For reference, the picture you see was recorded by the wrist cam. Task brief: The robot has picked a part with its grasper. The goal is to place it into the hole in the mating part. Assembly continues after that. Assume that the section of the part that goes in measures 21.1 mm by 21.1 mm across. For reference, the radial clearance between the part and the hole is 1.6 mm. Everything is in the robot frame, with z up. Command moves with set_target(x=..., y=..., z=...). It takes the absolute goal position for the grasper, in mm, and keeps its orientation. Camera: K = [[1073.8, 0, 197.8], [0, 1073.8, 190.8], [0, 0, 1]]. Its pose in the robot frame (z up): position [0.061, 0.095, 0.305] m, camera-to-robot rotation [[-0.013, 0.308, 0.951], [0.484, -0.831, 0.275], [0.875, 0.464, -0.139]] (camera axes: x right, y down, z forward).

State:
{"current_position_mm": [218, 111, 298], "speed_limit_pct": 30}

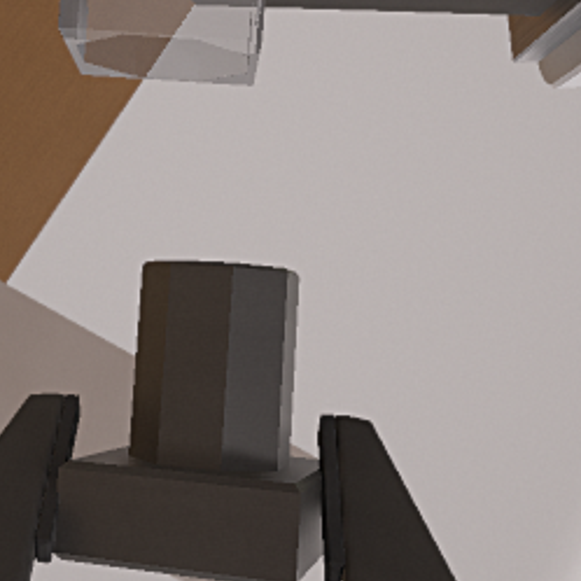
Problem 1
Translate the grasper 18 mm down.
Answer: set_target(x=218, y=111, z=280)
